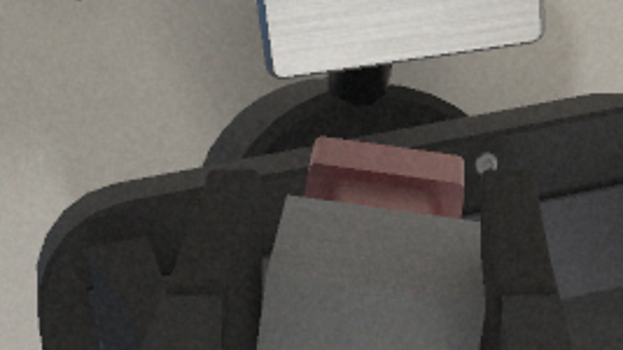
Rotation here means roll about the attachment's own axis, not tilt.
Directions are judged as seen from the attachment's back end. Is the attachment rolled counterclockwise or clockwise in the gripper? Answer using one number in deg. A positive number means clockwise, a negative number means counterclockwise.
8
